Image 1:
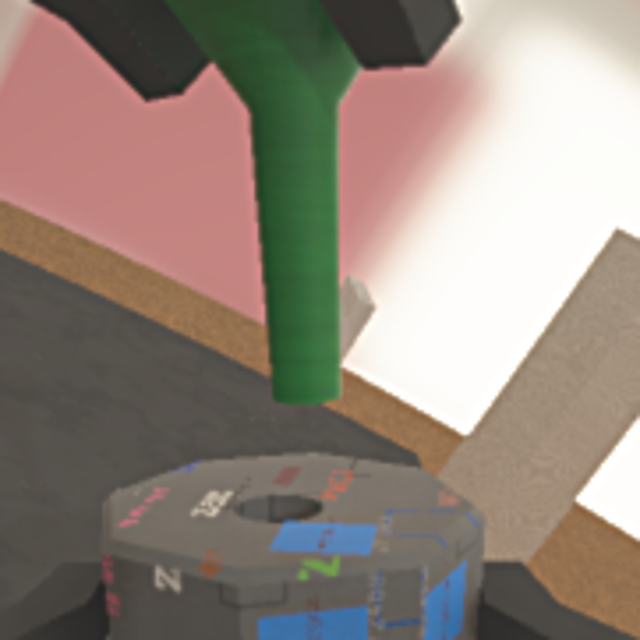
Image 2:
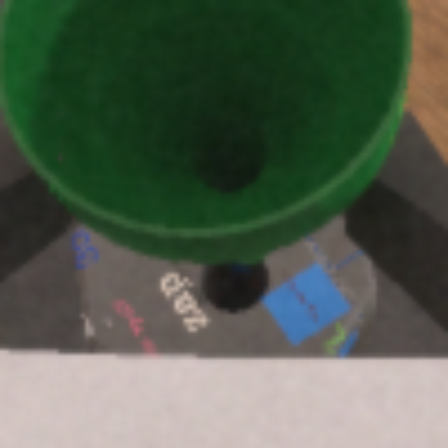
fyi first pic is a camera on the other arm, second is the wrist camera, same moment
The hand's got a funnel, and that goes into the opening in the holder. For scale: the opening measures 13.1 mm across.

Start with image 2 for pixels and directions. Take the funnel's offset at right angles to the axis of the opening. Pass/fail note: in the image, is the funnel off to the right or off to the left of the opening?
Off to the right
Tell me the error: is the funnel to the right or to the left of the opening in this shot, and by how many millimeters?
To the right, 4.1 millimeters
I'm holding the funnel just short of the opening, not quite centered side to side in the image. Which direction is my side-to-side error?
Rightward.
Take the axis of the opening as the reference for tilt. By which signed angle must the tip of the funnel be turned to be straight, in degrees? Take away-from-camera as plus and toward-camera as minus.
-3.5°
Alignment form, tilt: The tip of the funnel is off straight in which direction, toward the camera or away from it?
The tip is off straight by 3.5° away from the camera.
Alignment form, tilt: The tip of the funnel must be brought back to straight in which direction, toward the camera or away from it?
The tip must be brought back 3.5° toward the camera.
